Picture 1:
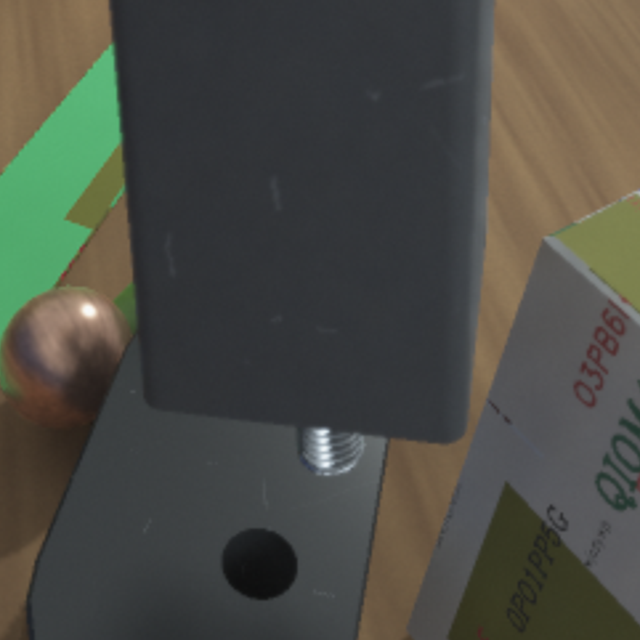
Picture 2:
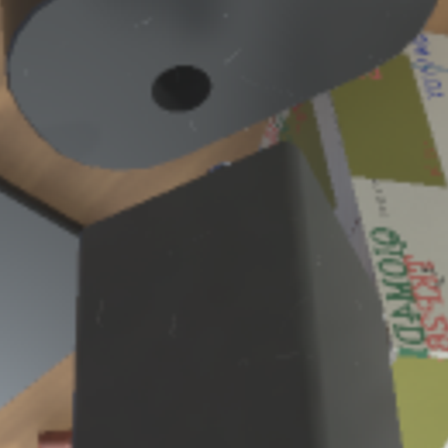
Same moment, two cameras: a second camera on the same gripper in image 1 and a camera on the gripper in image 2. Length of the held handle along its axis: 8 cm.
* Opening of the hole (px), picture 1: (259, 563)
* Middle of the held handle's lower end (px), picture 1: (330, 449)
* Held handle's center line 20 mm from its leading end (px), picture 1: (327, 274)
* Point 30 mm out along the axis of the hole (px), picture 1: (321, 325)
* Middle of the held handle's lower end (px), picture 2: (228, 182)
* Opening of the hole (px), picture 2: (181, 89)
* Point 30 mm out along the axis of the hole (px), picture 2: (213, 280)
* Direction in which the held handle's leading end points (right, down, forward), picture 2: [0.02, -0.69, 0.73]
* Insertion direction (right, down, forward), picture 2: [-0.09, -0.80, 0.59]
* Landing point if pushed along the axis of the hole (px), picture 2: (213, 100)
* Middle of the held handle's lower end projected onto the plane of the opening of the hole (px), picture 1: (302, 549)
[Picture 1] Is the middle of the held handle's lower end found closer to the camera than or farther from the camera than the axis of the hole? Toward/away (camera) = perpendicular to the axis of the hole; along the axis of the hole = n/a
Farther
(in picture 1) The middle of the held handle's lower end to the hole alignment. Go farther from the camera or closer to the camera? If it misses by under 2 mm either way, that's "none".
Closer
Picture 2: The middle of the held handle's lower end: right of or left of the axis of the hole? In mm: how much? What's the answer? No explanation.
3 mm right
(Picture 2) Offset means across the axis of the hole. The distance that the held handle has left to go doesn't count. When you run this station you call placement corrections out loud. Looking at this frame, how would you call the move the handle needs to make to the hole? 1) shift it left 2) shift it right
1
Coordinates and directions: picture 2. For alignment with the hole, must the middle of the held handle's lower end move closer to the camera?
Yes
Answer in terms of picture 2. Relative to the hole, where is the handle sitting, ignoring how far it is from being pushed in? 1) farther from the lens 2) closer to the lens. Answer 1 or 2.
1
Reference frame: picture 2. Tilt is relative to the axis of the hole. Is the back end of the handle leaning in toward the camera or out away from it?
toward
